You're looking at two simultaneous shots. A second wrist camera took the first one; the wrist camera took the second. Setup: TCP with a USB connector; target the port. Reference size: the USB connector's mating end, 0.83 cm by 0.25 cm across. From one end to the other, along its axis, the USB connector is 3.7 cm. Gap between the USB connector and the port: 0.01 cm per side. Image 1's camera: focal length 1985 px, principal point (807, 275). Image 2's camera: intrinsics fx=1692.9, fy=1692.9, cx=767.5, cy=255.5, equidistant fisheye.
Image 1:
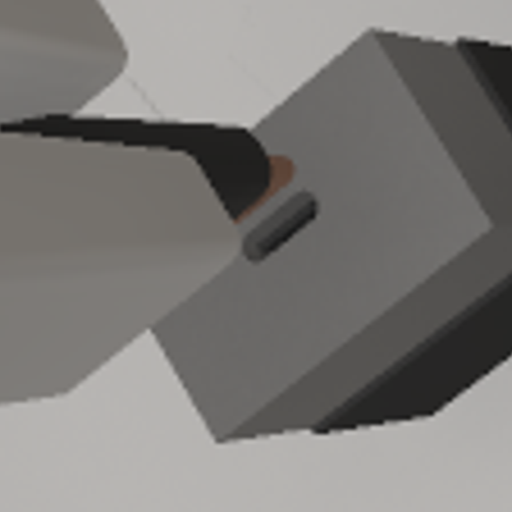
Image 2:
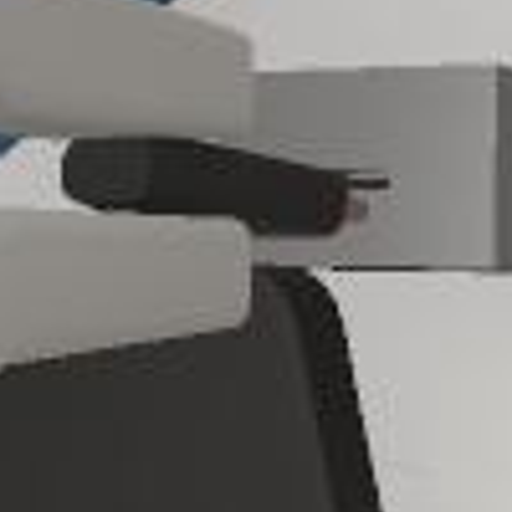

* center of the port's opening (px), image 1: (279, 226)
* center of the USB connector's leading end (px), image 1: (257, 190)
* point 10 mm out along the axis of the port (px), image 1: (206, 226)
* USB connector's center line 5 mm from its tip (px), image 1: (224, 190)
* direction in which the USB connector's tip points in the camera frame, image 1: [0.26, -0.04, 0.96]
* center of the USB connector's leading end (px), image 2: (334, 211)
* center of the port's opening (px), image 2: (350, 182)
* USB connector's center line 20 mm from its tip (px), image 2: (219, 190)
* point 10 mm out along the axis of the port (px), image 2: (301, 176)
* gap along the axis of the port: 1.7 mm
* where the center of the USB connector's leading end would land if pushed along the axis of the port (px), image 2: (342, 212)
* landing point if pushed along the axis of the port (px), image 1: (269, 191)
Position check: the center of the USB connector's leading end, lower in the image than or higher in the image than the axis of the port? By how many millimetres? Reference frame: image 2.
lower, 3.1 mm
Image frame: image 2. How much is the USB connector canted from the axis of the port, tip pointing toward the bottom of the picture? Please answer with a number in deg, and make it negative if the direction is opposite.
+3
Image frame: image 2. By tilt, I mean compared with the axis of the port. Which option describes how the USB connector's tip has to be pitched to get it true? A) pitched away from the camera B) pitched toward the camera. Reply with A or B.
A
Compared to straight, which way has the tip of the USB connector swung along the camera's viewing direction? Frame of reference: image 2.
Toward the camera
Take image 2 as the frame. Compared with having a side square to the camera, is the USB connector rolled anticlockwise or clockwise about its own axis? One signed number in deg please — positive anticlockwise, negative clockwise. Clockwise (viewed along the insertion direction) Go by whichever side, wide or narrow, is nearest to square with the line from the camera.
+9
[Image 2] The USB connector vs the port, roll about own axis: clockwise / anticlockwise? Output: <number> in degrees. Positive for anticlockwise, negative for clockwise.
0
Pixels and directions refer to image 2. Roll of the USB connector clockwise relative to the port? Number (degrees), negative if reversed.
0
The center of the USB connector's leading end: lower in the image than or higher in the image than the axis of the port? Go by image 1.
higher
